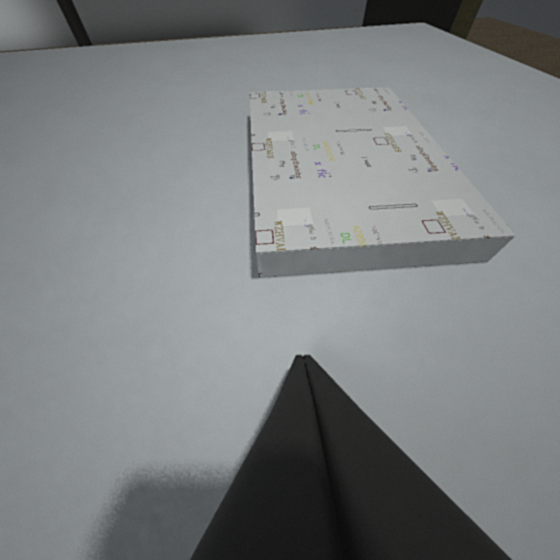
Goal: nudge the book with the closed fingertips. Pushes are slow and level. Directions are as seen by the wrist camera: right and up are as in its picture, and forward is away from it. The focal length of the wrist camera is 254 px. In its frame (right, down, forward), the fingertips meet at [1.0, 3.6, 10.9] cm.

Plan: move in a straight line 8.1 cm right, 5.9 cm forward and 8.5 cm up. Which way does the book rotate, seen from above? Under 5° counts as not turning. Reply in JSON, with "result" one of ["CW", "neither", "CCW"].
{"result": "CCW"}
